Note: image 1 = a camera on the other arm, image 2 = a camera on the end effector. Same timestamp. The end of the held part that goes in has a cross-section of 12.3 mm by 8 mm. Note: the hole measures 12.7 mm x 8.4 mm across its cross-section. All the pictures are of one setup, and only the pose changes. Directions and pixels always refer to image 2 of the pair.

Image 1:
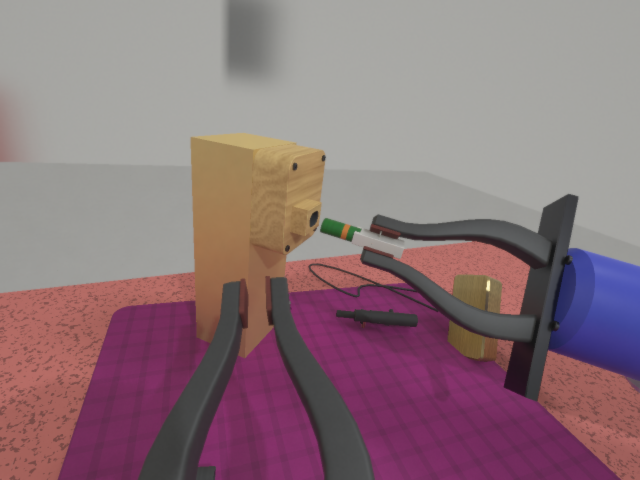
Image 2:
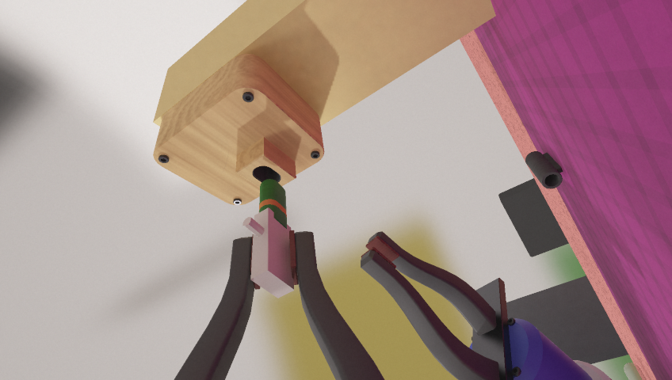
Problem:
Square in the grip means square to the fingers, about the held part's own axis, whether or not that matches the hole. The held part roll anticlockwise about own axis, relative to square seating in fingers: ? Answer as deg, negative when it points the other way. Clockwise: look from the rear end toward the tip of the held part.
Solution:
31
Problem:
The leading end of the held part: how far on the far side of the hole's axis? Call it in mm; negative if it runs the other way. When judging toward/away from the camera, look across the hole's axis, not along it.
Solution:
0.6
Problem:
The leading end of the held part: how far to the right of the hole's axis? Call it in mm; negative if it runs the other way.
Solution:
2.5
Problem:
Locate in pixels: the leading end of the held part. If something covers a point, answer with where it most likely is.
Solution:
(273, 189)

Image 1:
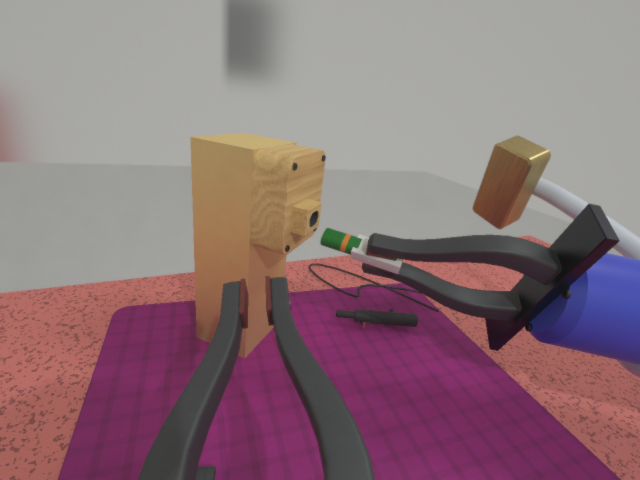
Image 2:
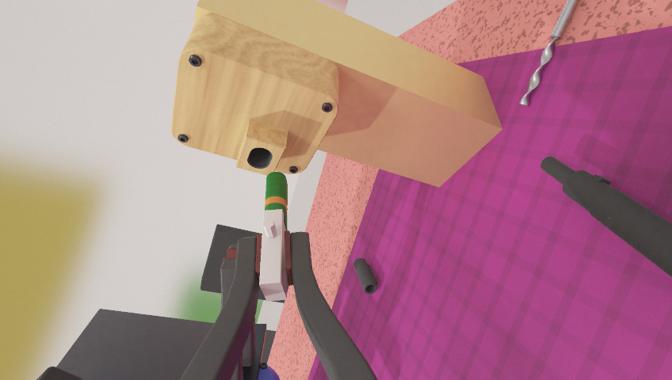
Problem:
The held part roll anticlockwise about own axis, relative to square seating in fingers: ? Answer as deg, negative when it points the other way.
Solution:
3
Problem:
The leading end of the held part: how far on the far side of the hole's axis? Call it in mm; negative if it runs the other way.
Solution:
2.6
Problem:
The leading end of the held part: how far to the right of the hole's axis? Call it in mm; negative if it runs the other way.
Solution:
8.5
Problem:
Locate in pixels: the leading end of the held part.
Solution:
(277, 180)

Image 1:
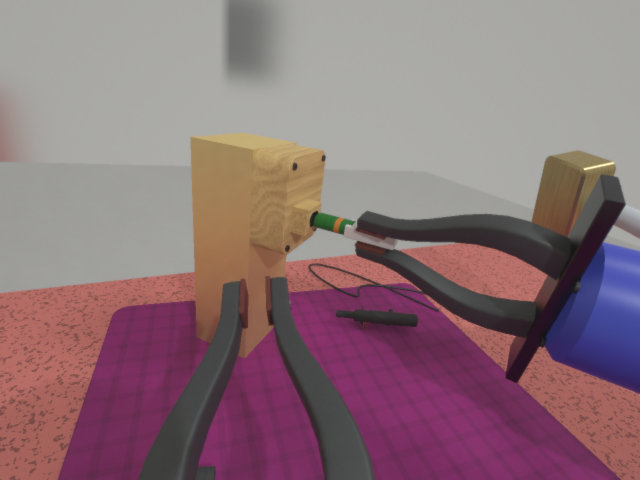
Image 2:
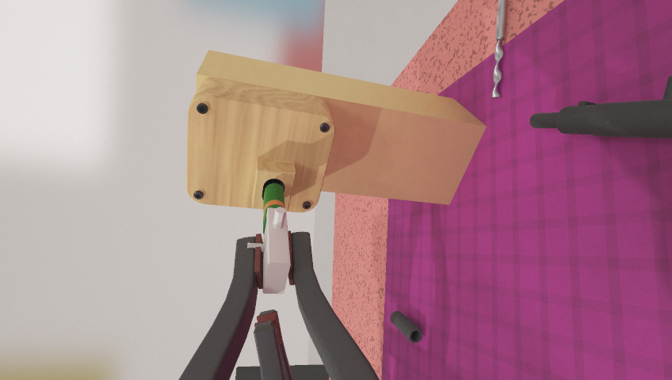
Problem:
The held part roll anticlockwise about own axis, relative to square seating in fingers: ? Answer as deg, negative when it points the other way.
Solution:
-15
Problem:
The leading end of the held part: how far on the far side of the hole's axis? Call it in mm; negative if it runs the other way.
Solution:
-0.1
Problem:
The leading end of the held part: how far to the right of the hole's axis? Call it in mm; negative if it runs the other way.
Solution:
0.0
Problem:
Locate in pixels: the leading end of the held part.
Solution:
(273, 194)
